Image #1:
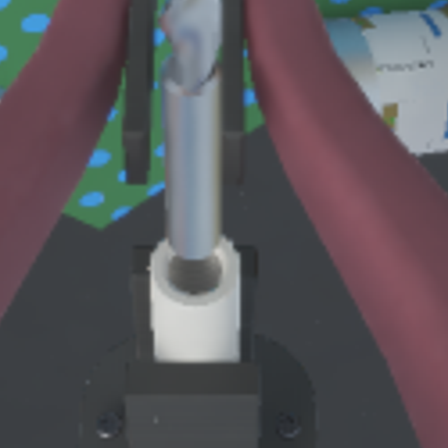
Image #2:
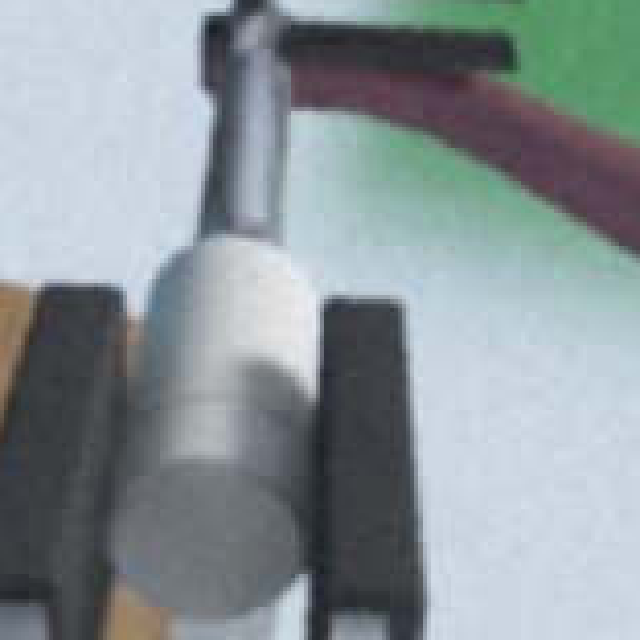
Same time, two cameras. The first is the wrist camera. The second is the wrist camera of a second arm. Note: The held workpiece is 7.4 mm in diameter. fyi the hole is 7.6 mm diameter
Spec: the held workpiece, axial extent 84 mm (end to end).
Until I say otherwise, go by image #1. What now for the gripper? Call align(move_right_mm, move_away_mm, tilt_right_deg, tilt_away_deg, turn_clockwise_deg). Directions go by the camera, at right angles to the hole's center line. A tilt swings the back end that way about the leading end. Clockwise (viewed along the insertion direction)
align(0.1, 0.0, 0, 0, 0)
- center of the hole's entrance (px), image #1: (195, 266)
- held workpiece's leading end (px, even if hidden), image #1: (193, 238)
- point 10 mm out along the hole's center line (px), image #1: (194, 228)
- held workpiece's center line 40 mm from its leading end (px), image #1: (190, 55)
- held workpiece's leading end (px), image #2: (236, 260)
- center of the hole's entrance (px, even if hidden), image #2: (231, 307)
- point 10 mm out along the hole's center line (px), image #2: (237, 246)
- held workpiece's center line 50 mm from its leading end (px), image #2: (259, 35)
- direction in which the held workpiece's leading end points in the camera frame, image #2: [0.06, 0.48, -0.88]
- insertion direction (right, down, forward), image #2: [0.06, 0.48, -0.88]
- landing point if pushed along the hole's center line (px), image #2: (231, 306)
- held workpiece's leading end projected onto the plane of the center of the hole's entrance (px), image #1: (194, 266)
